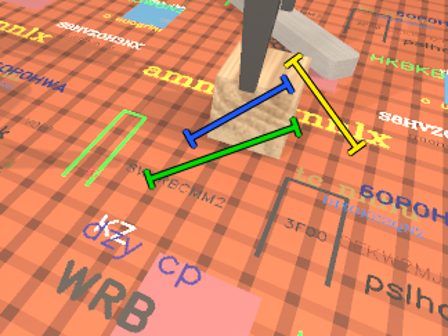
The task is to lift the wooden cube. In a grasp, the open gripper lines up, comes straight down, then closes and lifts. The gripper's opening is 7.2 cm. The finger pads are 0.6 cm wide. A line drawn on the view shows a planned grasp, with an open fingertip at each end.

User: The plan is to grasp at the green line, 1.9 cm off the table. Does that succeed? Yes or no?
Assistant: No
